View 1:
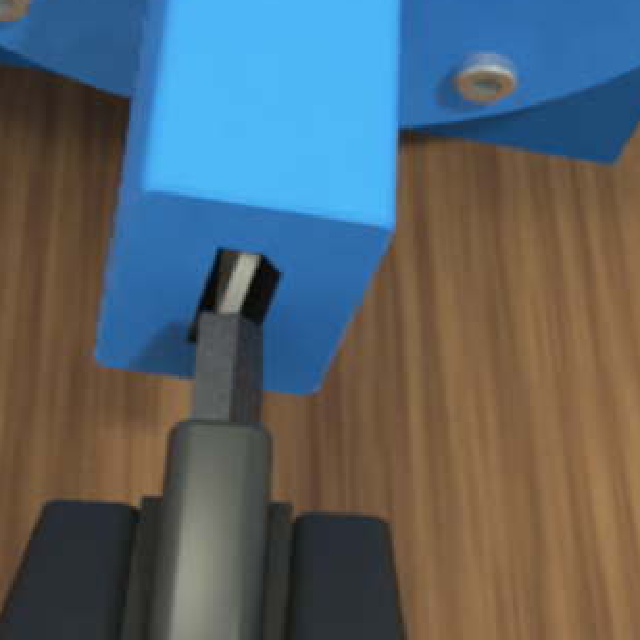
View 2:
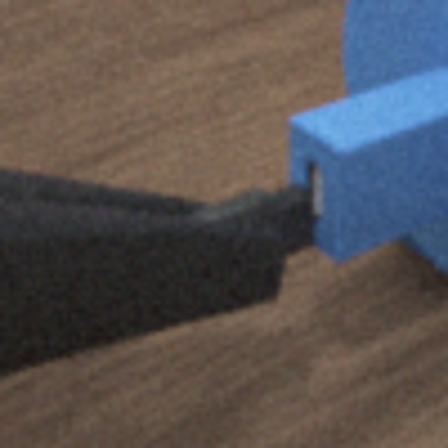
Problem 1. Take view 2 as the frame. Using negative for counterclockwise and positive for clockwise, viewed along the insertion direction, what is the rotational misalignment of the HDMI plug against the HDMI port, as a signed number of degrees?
-11°
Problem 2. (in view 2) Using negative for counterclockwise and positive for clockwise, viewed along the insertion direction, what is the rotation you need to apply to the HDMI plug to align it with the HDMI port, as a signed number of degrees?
+11°
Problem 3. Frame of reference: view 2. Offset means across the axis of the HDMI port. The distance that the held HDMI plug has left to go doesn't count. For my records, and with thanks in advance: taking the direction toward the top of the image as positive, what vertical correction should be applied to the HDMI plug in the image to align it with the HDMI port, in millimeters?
+4.2 mm
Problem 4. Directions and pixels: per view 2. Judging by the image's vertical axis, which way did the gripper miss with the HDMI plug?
Down
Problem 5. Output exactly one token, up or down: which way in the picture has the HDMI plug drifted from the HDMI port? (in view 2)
down
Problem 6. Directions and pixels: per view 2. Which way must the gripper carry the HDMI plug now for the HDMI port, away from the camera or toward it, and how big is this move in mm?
Toward the camera, 2.2 mm.
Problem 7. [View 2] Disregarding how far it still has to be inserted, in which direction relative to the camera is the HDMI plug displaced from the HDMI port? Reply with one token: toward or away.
away
